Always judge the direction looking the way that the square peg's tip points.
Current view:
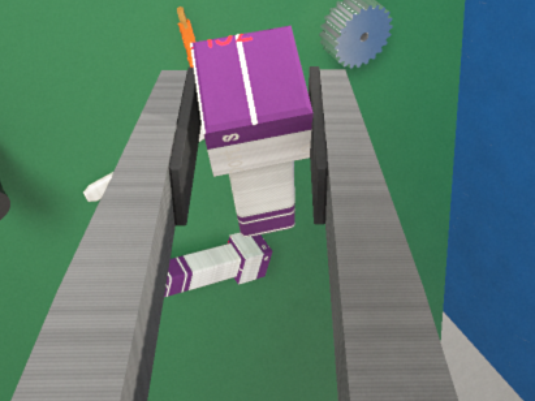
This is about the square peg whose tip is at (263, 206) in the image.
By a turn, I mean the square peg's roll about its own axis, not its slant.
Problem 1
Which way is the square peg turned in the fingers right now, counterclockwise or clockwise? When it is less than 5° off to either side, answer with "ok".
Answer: Counterclockwise
